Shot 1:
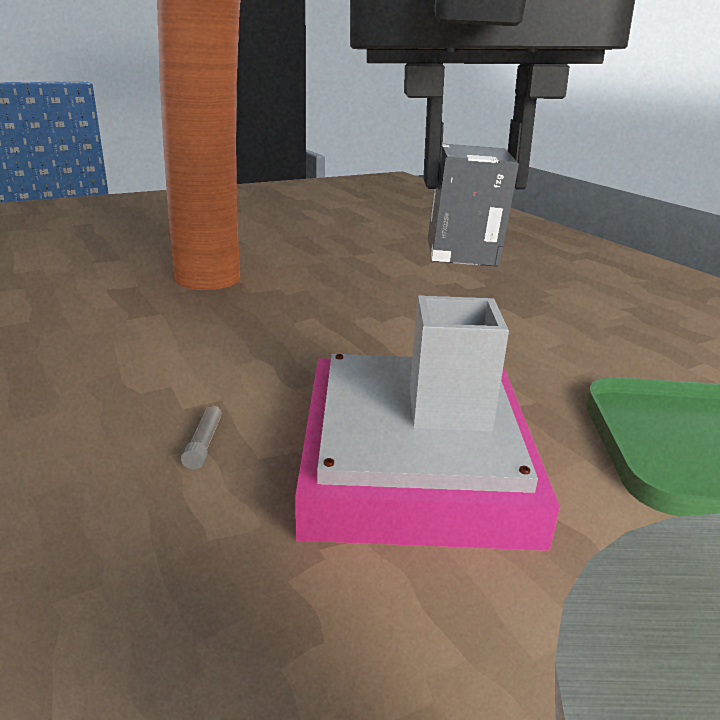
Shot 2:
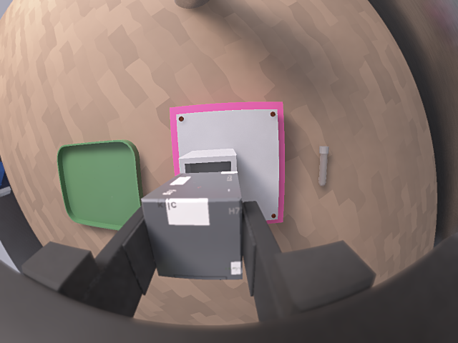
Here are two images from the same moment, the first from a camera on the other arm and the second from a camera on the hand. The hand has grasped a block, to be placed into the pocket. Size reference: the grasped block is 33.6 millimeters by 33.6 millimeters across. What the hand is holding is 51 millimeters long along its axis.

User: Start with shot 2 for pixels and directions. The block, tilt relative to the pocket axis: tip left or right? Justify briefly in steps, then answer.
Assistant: Tip at [209, 199]
50 mm back along its center line: [193, 244]
If it were straight, that would be at [198, 248]
The difference has a component of 6.4 px left
At about 2.89 px/mm, that's 6.4 / 2.89 = 2.2 mm
Its tail end leans asin(2.2 / 50) = 3° that way, so its tip points right
=> Right

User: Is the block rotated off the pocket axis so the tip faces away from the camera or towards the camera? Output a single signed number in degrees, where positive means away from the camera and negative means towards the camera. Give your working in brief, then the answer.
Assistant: If it were straight, the block would be seen about 21° from end-on
It's seen about 20° from end-on
Its tail end leans 21 - 20 = 1° towards the camera, so its tip points away from the camera
=> 1
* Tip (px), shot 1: [461, 253]
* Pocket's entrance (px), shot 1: [460, 311]
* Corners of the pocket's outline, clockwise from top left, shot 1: [425, 298], [487, 300], [498, 326], [431, 323]
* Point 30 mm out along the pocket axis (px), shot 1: [466, 258]
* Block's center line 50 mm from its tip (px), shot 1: [477, 154]
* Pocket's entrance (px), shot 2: [209, 184]
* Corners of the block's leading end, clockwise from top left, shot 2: [181, 174], [235, 172], [237, 223], [186, 223]
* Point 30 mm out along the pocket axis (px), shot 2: [205, 198]
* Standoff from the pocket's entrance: 32.7 mm
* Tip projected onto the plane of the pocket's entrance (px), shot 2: [213, 185]
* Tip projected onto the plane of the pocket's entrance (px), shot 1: [455, 311]
